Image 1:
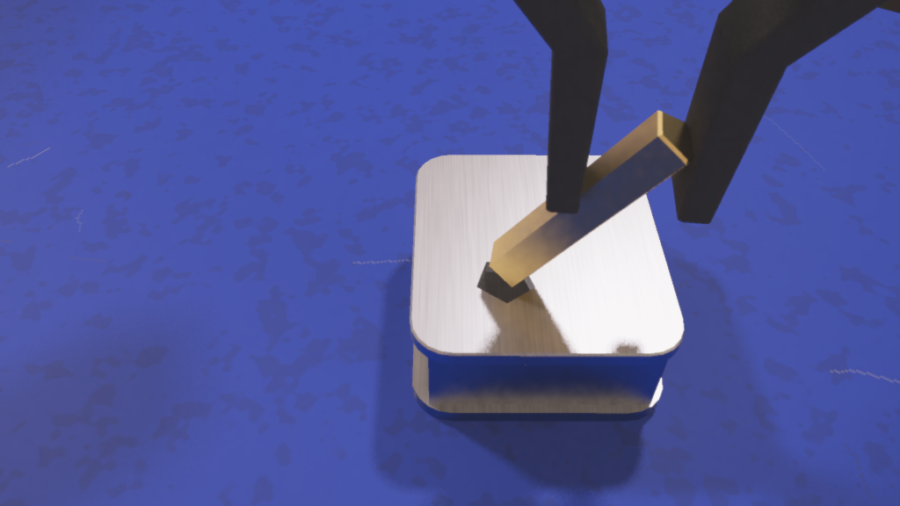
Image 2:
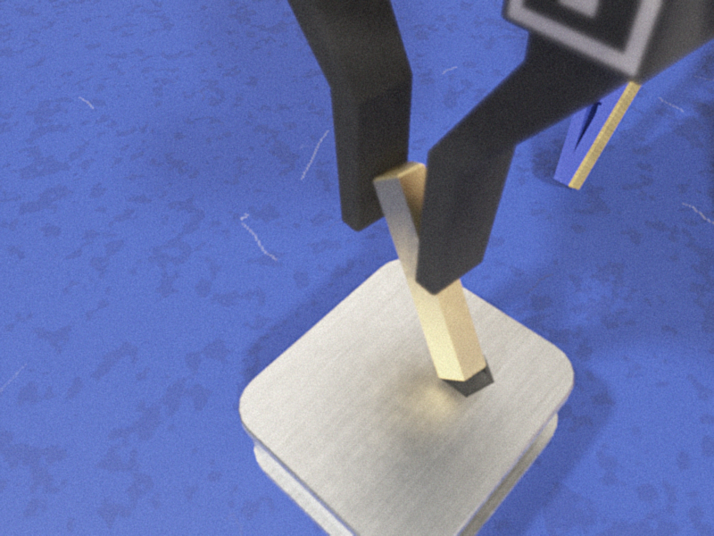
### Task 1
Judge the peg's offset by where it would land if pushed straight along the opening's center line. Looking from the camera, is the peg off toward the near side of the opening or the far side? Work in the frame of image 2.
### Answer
Near side

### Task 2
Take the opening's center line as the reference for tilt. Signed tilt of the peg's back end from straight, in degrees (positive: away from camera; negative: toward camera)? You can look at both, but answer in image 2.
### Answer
+25.9°

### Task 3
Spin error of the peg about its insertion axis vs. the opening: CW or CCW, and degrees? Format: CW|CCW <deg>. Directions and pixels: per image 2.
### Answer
CCW 8.7

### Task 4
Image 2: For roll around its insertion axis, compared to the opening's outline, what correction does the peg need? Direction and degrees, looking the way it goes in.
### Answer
Clockwise 8.7°

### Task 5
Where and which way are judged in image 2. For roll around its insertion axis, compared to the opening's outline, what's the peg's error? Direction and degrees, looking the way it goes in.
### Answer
Counterclockwise 8.7°

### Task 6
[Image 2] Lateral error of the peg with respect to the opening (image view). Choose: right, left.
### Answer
Left

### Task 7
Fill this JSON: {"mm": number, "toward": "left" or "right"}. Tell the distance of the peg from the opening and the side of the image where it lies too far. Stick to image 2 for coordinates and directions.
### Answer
{"mm": 1.0, "toward": "left"}

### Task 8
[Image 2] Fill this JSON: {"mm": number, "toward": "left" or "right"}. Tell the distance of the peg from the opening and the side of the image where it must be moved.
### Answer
{"mm": 1.0, "toward": "right"}

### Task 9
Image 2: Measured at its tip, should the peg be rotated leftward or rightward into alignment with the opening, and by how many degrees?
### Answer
Leftward, 22.7°
